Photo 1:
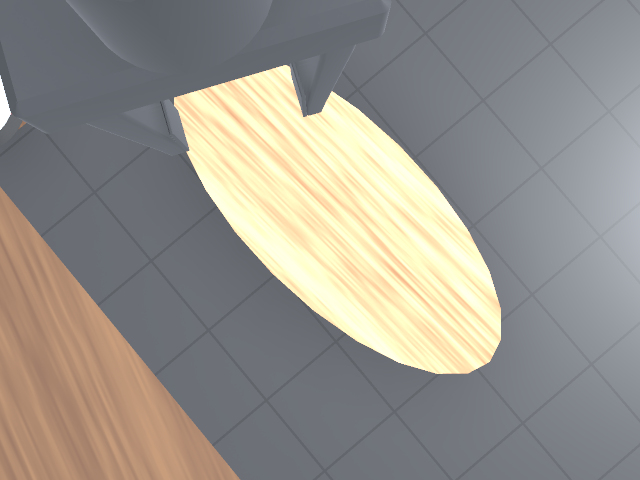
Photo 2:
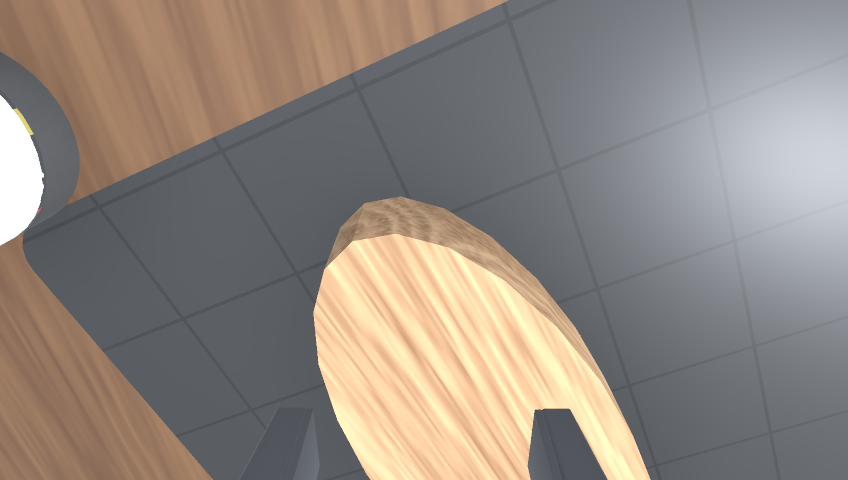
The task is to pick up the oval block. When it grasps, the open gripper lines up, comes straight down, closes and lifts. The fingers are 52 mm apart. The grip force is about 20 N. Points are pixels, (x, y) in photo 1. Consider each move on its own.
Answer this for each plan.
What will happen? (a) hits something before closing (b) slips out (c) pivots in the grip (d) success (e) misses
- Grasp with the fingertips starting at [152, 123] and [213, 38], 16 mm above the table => b
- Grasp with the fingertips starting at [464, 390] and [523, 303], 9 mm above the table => b
